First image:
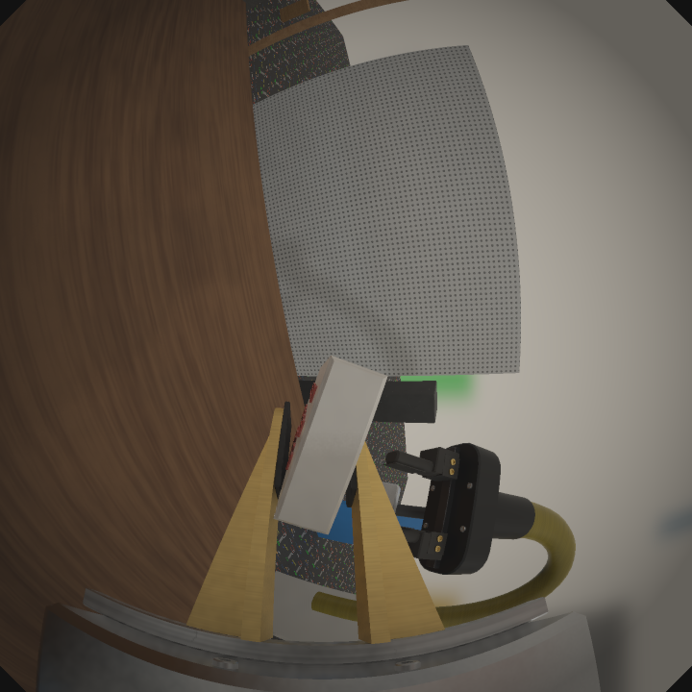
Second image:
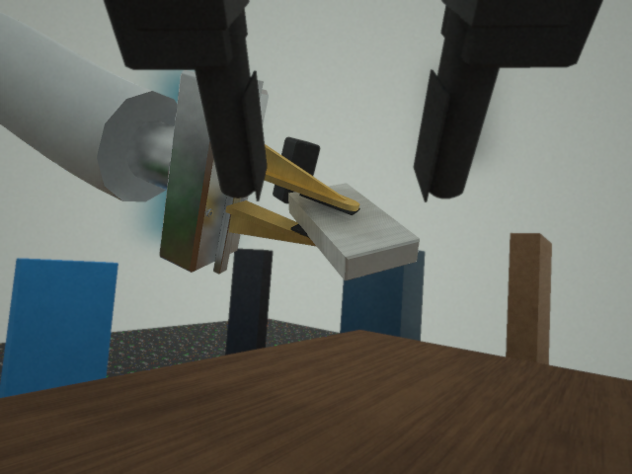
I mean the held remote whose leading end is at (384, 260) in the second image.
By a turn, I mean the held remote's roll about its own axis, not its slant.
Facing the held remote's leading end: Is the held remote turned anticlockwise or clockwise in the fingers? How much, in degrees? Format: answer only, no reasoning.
anticlockwise, 17°
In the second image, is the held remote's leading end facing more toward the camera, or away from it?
toward
